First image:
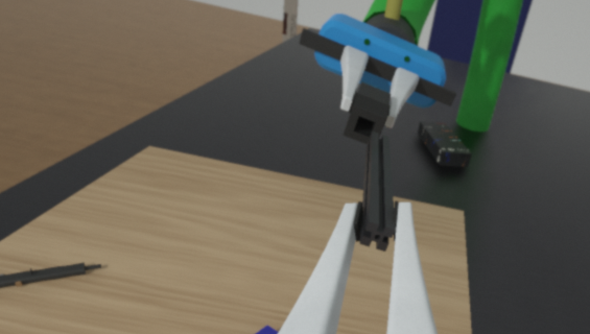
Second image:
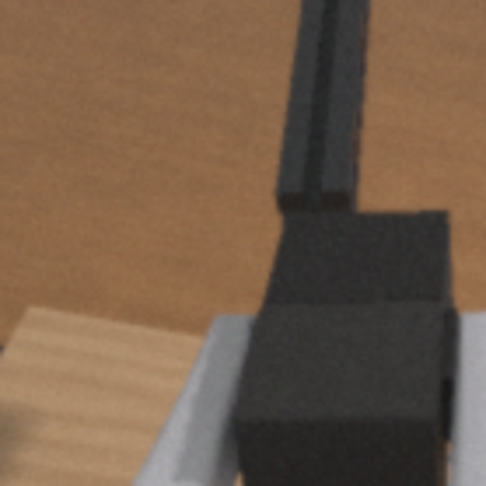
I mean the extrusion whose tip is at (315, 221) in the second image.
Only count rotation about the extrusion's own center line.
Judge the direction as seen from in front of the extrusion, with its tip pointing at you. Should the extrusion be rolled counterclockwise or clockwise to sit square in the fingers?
clockwise
